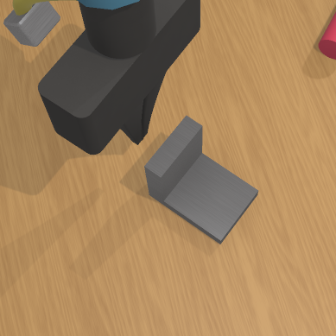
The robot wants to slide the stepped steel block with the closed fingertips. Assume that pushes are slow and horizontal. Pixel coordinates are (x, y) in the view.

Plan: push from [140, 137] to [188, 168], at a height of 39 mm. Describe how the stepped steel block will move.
It slides along with almost no turn.
